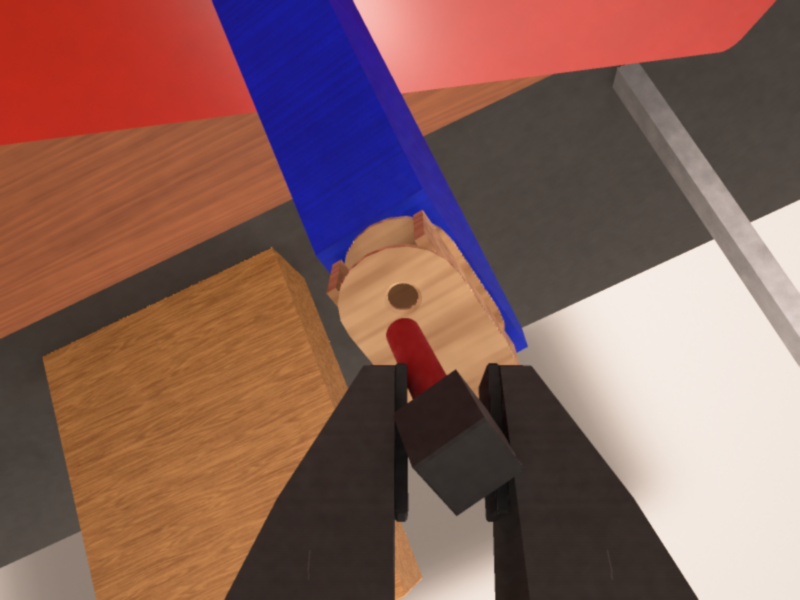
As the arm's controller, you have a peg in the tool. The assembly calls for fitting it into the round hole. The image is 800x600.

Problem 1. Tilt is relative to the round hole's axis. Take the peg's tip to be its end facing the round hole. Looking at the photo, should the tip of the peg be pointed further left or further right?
It should be pointed further right.
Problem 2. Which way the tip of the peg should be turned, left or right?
It should be turned to the right.
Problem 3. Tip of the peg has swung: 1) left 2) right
1
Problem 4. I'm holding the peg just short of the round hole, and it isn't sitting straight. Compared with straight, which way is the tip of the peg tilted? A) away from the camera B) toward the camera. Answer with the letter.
A
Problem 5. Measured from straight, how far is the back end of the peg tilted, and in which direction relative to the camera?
6°, toward the camera
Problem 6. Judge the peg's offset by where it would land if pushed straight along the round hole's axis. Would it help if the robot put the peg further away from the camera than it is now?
Yes
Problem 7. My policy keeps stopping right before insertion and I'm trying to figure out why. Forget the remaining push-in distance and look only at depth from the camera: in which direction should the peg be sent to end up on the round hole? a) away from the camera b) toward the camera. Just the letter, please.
a
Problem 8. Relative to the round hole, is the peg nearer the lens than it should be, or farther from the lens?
Nearer
